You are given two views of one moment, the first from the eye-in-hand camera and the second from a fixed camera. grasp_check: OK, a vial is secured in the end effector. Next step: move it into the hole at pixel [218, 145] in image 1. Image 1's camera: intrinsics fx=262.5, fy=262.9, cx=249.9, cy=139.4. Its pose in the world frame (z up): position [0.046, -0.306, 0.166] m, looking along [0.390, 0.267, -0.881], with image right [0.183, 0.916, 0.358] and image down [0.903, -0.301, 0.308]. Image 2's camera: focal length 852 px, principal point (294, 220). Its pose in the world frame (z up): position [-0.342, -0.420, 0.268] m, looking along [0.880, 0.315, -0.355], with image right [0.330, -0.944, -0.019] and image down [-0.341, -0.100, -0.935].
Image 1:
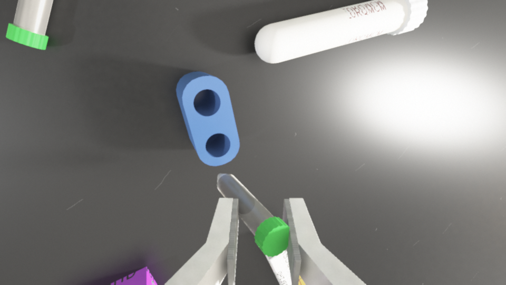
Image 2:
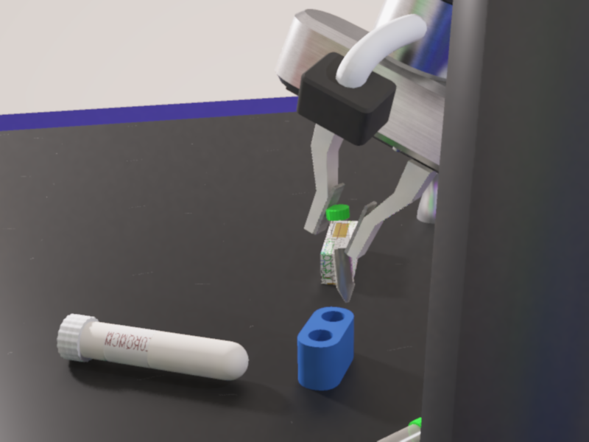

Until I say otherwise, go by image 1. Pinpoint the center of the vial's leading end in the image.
(219, 175)
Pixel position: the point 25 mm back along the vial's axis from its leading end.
(238, 196)
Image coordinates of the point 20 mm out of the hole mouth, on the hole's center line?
(228, 158)
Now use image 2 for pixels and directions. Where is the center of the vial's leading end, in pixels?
(347, 301)
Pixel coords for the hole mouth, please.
(333, 316)
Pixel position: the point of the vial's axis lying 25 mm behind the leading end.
(343, 264)
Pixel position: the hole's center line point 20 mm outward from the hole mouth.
(332, 286)
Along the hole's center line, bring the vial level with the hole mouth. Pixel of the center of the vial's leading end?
(347, 304)
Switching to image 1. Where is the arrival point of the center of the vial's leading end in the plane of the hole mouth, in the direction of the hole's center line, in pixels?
(218, 174)
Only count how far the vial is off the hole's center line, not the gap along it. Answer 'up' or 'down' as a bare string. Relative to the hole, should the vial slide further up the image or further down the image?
up
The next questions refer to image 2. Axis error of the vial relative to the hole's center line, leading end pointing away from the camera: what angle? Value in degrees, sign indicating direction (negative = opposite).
-4
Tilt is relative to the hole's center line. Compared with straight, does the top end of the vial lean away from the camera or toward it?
away
